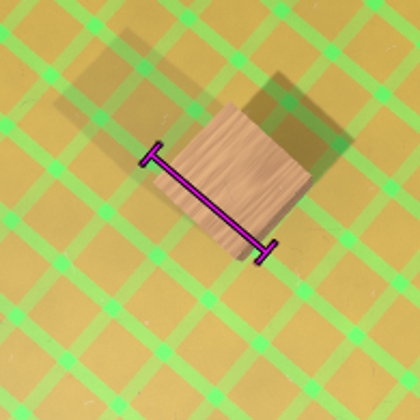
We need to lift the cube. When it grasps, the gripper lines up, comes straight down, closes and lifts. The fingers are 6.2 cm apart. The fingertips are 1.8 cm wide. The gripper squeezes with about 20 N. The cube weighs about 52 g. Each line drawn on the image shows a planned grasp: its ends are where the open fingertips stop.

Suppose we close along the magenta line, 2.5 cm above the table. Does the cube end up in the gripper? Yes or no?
Yes
